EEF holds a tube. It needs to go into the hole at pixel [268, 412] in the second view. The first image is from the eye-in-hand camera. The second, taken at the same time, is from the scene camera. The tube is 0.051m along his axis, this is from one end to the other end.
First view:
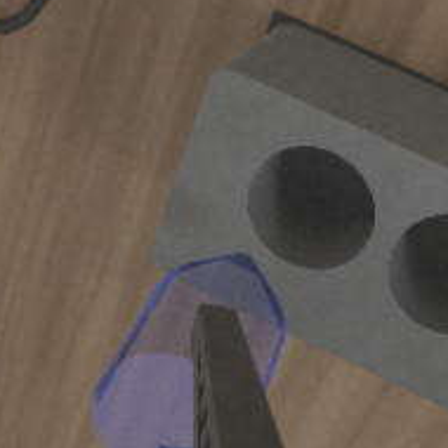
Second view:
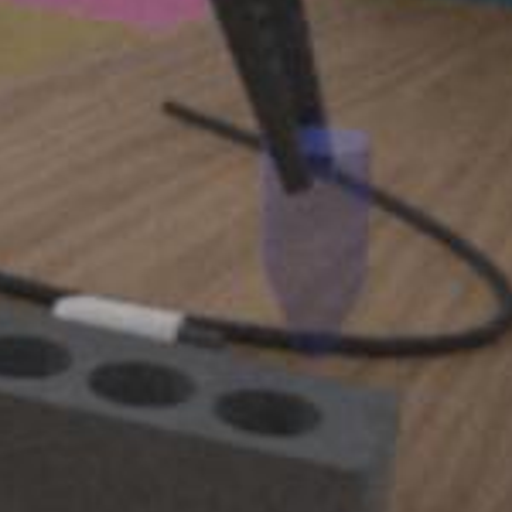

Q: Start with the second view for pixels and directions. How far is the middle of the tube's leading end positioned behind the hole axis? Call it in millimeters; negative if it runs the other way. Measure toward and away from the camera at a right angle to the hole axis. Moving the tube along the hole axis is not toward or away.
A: 9.8
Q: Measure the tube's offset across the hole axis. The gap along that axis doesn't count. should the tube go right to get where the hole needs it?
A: no
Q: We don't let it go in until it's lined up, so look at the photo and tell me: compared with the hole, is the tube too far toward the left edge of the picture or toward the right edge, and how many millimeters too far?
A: Toward the right edge, 8.7 mm
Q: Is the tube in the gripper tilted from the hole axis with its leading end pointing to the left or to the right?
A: Right
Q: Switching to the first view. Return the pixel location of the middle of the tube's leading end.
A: (241, 266)
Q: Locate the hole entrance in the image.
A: (310, 209)
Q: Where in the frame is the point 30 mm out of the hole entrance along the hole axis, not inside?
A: (261, 277)
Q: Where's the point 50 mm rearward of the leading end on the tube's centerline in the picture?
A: (172, 418)
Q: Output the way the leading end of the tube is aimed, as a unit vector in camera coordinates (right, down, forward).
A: [0.24, -0.31, 0.92]
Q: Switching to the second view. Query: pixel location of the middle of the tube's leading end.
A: (315, 355)
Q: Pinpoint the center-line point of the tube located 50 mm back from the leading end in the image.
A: (316, 145)
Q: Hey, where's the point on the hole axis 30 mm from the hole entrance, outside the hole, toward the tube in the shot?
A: (286, 288)
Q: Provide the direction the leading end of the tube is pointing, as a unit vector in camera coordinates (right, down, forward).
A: [-0.03, 0.96, 0.27]
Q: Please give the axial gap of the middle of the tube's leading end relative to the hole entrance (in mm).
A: 11.0 mm
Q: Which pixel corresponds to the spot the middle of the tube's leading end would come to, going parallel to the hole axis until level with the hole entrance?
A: (309, 399)
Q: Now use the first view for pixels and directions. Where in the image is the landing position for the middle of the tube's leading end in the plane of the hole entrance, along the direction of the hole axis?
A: (259, 243)
